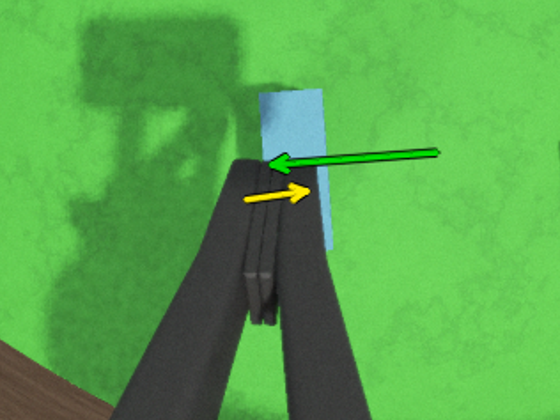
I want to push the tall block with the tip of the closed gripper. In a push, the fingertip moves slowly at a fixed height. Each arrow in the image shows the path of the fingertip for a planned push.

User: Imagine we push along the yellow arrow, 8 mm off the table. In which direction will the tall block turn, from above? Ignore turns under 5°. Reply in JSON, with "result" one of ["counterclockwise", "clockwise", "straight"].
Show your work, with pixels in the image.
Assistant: The push goes from [246, 199] to [306, 191].
In the image, it goes mostly right.
The center of mass is at [302, 159]. Projected to the push's height, it's at [305, 151].
The push's line passes below the center of mass.
Pushing right, below the center of mass, turns it counterclockwise.
Answer: {"result": "counterclockwise"}
